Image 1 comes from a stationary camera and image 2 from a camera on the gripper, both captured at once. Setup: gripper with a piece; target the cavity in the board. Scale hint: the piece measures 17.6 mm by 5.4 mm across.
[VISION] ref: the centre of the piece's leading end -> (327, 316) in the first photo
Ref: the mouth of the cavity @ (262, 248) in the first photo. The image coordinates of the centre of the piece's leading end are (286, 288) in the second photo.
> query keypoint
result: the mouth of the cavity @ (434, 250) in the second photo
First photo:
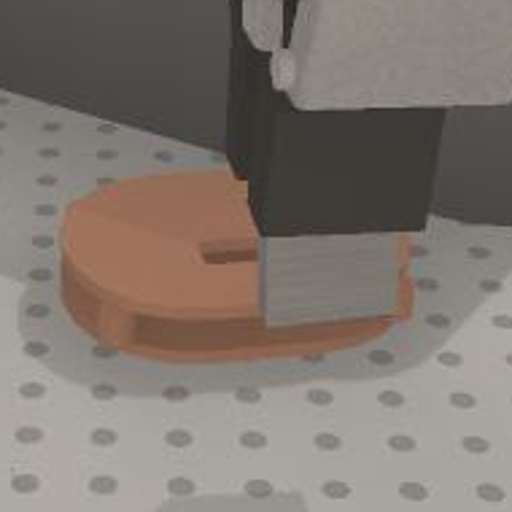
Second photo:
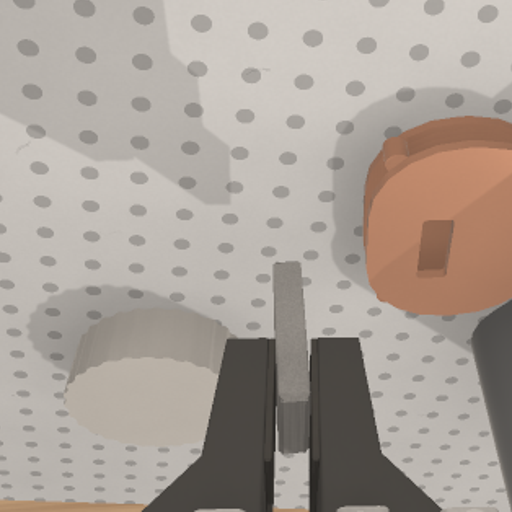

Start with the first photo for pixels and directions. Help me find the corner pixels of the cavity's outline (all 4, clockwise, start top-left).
(195, 241), (316, 232), (329, 255), (205, 264)
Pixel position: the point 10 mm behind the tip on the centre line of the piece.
(328, 248)
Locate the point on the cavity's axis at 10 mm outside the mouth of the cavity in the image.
(266, 188)
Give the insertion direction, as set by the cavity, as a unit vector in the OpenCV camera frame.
[-0.04, 0.94, 0.35]
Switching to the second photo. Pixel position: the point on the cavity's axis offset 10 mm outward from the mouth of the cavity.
(443, 290)
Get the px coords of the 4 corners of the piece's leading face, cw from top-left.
(275, 261), (297, 260), (296, 314), (276, 315)
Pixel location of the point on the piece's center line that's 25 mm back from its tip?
(293, 411)
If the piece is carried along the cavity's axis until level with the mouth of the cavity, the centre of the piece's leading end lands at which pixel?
(287, 254)
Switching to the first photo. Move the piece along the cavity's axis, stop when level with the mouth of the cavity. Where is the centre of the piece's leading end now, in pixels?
(322, 370)
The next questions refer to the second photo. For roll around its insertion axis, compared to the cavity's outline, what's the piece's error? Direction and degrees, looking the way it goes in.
Clockwise 2°
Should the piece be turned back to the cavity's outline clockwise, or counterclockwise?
counterclockwise
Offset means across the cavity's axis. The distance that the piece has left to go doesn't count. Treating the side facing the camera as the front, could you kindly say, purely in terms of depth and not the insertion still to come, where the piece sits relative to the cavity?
In front of it
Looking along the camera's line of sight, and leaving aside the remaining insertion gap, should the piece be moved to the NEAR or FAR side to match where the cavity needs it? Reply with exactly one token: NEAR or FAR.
FAR
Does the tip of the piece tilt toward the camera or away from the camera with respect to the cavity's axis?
away
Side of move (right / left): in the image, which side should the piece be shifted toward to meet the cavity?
Right
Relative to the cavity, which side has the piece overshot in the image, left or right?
Left
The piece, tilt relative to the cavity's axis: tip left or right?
left
